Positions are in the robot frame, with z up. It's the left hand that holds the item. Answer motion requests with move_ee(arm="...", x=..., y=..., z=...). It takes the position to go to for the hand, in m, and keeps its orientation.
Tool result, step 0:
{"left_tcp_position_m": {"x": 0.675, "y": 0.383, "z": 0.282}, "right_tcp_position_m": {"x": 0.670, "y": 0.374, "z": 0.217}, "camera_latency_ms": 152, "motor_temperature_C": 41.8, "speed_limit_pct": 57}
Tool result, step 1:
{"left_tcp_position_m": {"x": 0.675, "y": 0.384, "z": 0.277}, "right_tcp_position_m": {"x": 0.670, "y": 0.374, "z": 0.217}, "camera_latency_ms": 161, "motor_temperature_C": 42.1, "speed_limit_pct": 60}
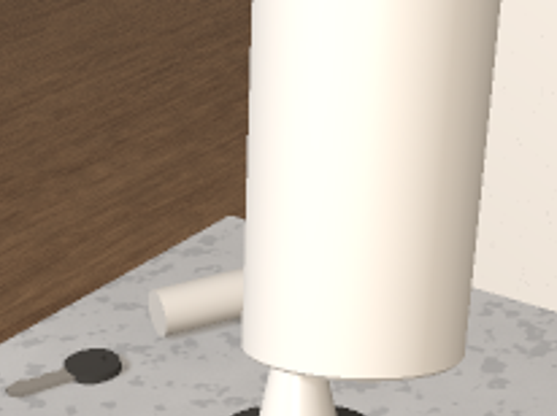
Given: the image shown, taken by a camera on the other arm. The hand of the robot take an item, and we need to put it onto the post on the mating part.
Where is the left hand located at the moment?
{"x": 0.675, "y": 0.384, "z": 0.277}
